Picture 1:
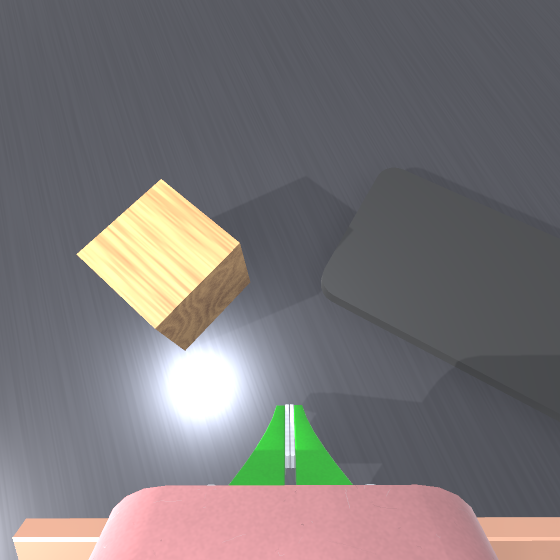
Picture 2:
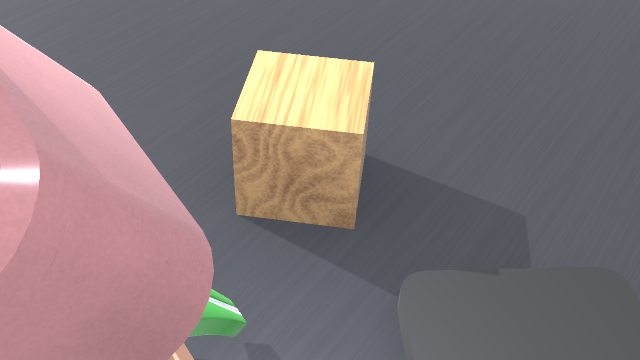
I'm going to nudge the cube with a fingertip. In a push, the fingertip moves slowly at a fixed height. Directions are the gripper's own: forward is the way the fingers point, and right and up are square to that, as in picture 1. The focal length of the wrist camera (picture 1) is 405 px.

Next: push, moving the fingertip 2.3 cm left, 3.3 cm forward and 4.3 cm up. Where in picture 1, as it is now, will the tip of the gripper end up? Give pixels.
(232, 272)

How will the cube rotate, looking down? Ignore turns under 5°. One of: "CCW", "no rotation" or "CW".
CCW

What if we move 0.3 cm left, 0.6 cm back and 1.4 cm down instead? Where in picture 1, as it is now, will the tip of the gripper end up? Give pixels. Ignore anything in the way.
(282, 454)
